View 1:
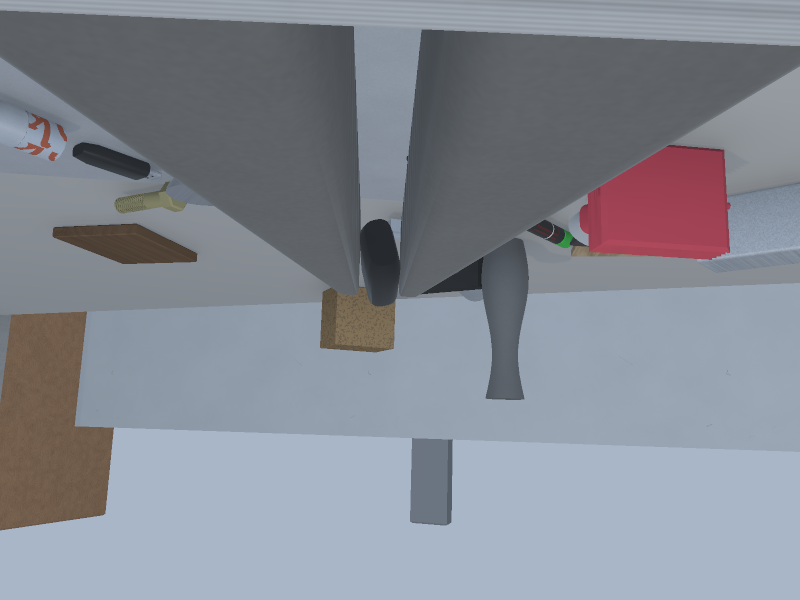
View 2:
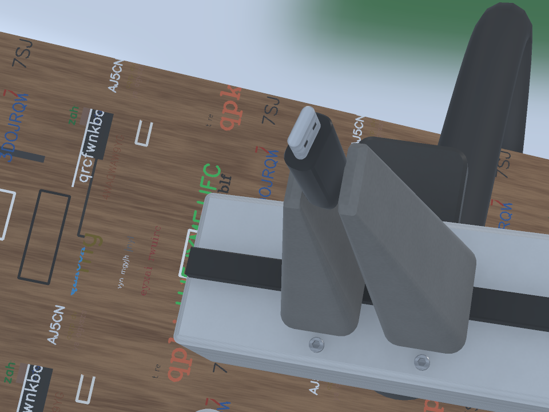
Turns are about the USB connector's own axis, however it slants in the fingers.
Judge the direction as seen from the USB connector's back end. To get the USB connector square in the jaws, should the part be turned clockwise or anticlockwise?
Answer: clockwise
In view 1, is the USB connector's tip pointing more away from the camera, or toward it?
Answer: away
